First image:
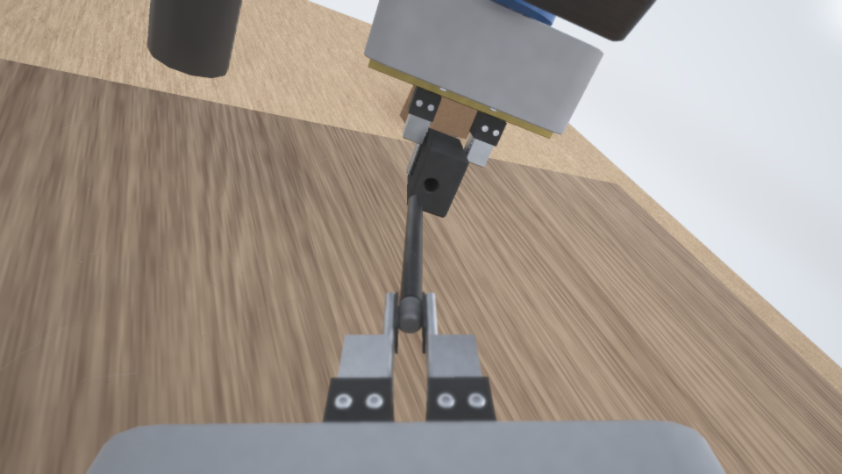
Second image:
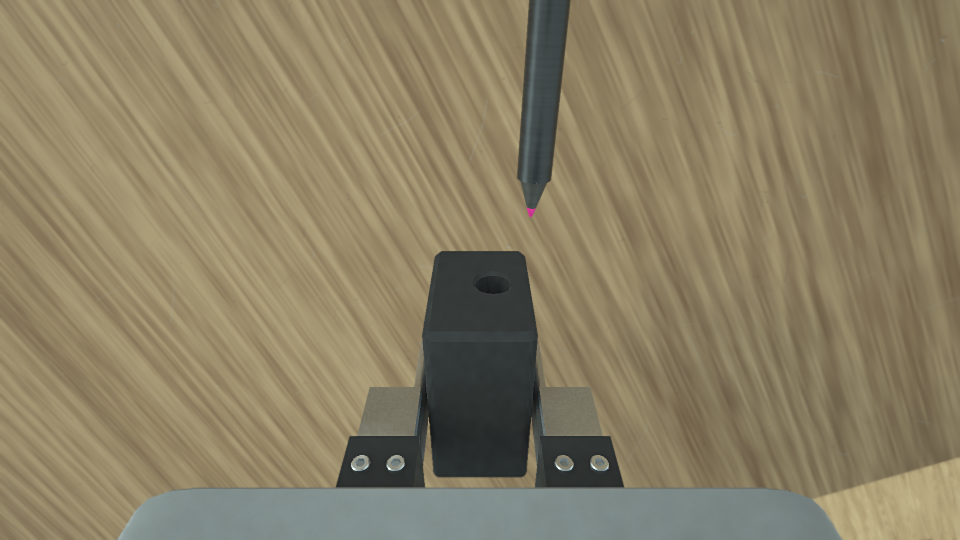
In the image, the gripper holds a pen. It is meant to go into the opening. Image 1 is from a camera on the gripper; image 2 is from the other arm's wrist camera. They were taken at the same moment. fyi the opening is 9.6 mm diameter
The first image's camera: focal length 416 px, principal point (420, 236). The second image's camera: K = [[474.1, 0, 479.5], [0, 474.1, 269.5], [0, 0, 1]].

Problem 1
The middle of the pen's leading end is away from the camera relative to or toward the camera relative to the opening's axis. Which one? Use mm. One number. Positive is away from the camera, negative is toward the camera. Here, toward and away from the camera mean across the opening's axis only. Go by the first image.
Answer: -1.5

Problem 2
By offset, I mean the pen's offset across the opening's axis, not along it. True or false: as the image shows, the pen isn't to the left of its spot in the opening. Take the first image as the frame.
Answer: False

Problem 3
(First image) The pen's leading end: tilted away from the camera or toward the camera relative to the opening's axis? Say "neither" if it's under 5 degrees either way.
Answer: neither

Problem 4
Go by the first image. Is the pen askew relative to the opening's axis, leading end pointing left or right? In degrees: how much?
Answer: right, 2 degrees

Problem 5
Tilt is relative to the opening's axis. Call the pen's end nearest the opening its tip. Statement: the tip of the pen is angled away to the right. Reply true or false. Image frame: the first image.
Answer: true

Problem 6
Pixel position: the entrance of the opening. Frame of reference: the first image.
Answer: (431, 185)

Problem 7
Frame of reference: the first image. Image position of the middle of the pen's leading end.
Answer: (415, 195)

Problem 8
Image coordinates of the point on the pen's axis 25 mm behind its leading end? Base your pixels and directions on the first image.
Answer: (414, 212)

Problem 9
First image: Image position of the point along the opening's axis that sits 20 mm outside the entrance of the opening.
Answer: (432, 197)

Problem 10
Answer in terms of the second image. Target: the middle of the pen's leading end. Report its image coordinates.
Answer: (530, 216)

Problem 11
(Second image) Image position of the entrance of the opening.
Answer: (493, 282)

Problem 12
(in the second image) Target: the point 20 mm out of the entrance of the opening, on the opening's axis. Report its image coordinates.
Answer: (494, 216)

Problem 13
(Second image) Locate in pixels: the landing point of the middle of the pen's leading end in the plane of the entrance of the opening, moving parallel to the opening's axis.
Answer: (526, 276)

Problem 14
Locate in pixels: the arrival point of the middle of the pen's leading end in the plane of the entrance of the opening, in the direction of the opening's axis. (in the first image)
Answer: (415, 184)

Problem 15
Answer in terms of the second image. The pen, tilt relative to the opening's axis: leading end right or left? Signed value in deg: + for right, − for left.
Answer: -1
